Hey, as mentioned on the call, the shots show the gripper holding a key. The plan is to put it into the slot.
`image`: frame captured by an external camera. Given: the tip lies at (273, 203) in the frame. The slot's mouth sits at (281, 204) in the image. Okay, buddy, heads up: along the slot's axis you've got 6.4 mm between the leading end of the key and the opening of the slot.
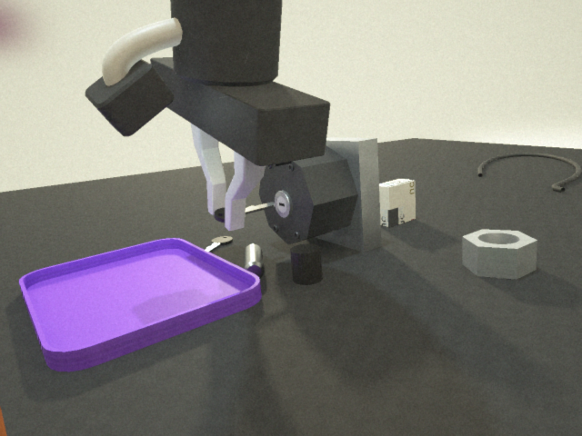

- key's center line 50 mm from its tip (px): (217, 217)
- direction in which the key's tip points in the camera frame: [0.79, -0.21, 0.57]
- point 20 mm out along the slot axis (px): (260, 209)
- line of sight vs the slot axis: 57.8°
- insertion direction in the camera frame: [0.82, -0.21, 0.53]
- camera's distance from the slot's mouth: 34.9 cm
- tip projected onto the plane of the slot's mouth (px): (280, 202)
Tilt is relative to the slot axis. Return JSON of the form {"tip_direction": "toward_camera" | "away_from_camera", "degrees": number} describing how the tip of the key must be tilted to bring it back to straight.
{"tip_direction": "toward_camera", "degrees": 2.7}
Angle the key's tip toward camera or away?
toward
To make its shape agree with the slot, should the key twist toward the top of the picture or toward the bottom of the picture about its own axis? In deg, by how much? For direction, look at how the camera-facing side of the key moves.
Can't tell exactly from this view: probably between 42.0° up and 6.0° down. I'd look again from closer, or from another side.
